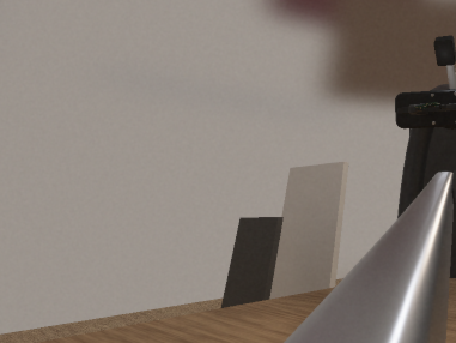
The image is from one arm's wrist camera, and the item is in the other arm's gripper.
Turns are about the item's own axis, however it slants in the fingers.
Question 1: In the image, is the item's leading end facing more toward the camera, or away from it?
toward

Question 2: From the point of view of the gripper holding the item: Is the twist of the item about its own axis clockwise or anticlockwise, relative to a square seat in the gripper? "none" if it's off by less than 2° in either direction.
clockwise

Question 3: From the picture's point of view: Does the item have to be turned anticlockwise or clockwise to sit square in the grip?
clockwise
